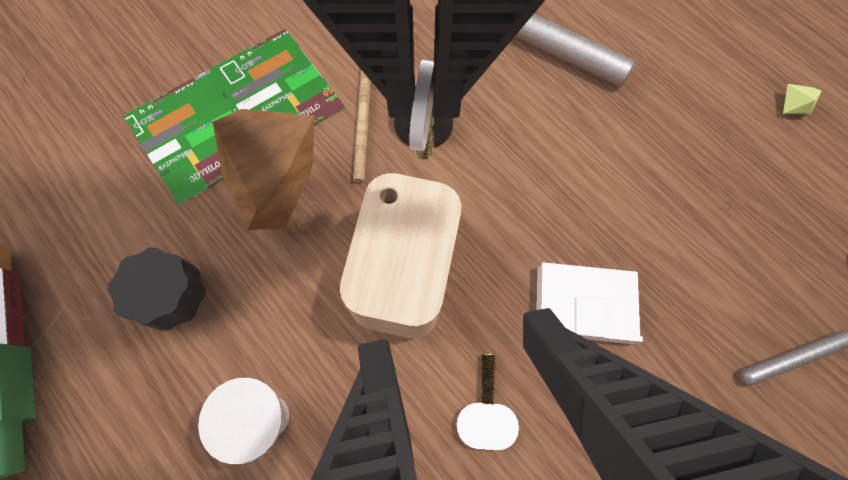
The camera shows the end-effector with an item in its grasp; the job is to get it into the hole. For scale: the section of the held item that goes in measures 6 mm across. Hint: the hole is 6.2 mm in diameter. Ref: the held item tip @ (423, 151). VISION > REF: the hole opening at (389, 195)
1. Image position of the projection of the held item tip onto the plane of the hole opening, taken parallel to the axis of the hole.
(421, 191)
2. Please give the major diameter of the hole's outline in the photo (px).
17
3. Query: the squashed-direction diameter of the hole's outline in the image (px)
16
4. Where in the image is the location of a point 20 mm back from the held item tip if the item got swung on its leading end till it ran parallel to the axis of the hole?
(425, 116)
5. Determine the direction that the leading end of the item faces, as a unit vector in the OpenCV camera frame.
[0.00, 0.26, 0.96]
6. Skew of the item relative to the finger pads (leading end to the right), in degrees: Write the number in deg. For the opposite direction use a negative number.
0
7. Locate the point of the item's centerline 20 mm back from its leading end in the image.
(423, 119)
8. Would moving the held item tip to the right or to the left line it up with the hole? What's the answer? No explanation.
left
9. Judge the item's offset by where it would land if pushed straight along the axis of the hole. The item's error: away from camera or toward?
Away from the camera.
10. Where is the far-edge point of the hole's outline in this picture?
(389, 187)
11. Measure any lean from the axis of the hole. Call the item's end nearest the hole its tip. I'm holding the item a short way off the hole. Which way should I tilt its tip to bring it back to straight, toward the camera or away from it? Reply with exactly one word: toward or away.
toward
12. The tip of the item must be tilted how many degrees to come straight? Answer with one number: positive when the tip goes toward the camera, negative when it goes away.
+3°
